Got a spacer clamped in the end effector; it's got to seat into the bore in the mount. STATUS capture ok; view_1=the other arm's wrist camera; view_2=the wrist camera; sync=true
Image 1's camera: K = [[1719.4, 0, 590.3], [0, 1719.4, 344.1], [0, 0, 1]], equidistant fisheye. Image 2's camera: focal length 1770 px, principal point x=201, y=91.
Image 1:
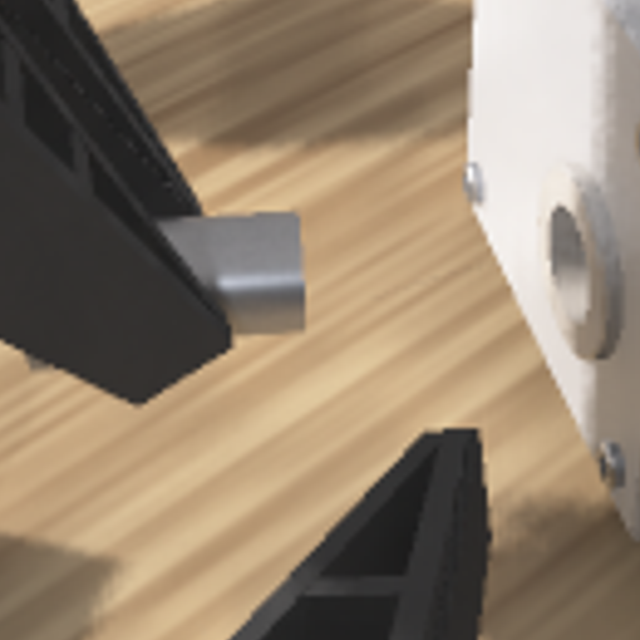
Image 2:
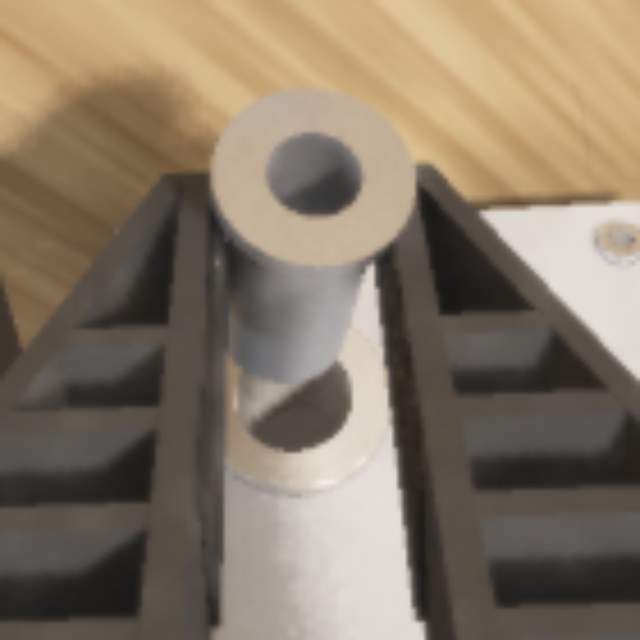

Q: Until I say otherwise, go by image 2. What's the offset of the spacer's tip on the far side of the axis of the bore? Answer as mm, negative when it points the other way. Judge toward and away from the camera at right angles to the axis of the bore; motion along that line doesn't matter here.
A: -4.2
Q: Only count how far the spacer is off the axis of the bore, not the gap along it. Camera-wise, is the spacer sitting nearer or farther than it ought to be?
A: nearer
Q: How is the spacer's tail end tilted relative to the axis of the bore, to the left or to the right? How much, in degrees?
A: Right, 9°
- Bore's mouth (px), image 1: x=568, y=263
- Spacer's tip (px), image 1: x=301, y=271
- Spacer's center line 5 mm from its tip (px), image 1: x=246, y=274
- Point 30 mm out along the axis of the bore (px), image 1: x=260, y=314
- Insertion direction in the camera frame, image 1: [0.94, -0.17, 0.30]
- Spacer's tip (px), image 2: x=281, y=322
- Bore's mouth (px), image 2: x=293, y=395
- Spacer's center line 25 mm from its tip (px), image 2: x=314, y=175
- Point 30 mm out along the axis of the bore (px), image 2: x=275, y=257
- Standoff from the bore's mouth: 26.0 mm
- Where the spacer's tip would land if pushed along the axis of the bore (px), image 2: x=296, y=436
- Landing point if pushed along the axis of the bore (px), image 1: x=571, y=228
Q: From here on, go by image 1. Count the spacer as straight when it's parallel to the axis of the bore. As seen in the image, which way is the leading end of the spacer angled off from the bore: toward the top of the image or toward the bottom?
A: bottom
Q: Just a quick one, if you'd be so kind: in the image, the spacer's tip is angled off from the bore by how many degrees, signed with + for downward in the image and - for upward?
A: +5°
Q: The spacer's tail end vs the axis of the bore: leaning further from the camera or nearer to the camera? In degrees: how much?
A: Further, 7°
